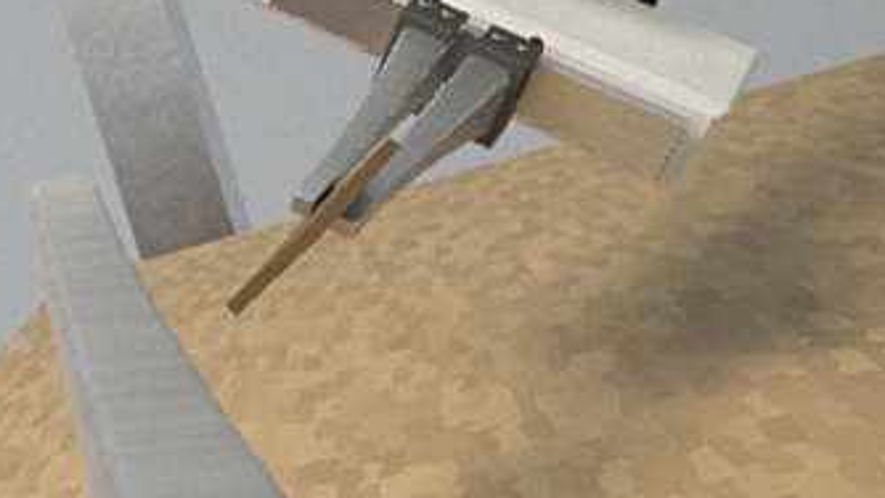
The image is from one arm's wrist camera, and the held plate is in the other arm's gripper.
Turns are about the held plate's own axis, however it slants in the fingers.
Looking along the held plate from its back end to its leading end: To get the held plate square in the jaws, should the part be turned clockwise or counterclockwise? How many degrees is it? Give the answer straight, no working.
clockwise, 20°
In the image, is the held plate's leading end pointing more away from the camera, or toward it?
toward
